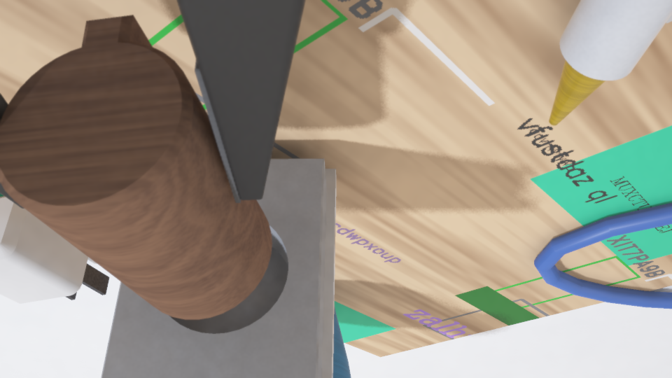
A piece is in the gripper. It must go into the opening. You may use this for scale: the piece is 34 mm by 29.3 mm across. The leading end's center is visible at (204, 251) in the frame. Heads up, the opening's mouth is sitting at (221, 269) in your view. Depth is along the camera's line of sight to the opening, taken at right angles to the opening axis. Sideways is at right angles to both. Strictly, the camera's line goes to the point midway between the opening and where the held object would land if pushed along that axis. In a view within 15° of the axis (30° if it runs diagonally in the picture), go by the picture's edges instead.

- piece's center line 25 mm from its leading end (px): (158, 198)
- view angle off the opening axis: 27°
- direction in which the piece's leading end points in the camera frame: [0.14, 0.45, 0.88]
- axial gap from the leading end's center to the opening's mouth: 12.2 mm
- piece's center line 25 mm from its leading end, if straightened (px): (175, 187)
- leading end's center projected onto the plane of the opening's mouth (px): (215, 276)
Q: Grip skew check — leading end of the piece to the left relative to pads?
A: no
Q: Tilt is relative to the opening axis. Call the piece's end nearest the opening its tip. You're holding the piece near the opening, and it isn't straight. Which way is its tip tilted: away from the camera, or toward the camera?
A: away
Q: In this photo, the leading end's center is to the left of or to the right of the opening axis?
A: left
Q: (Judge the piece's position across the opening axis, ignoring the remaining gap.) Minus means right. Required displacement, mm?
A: -1.9 mm
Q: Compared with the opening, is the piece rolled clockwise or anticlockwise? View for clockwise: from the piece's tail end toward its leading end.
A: anticlockwise
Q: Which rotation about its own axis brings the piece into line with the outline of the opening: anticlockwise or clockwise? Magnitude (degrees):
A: 2° clockwise
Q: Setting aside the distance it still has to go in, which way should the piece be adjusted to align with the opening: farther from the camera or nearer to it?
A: Farther
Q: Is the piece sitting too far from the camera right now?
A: No
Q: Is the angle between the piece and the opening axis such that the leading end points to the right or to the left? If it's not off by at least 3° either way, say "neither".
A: right
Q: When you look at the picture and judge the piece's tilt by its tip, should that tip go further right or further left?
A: The tip should go further left.
